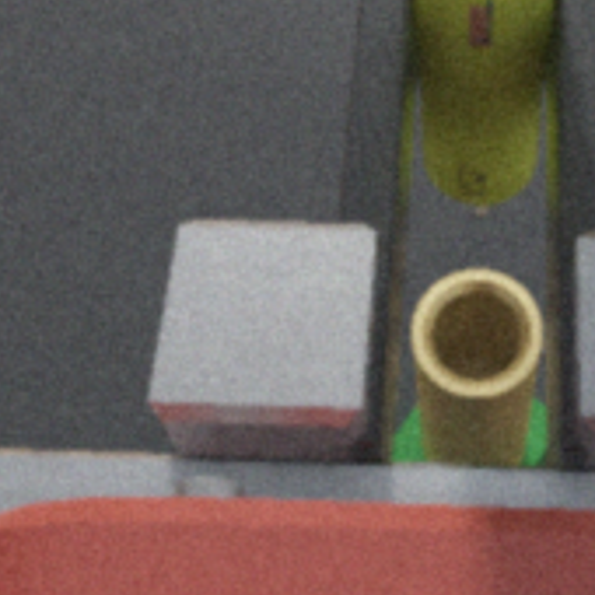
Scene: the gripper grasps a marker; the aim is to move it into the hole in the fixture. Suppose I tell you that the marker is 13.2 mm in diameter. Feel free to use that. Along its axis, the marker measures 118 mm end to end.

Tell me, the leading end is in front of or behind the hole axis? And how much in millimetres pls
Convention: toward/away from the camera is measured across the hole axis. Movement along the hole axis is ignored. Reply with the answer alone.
13.6 mm in front
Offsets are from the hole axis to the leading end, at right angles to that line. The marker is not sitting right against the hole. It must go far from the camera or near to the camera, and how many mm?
Far from the camera, by 13.6 mm.
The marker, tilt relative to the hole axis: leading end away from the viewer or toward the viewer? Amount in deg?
0°
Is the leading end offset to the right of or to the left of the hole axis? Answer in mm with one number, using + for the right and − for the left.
-0.3
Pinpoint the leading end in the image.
[478, 214]
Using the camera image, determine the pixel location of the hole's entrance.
[477, 331]
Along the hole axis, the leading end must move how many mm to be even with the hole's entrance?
77.4 mm
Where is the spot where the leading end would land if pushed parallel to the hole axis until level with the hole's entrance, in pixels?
[473, 407]
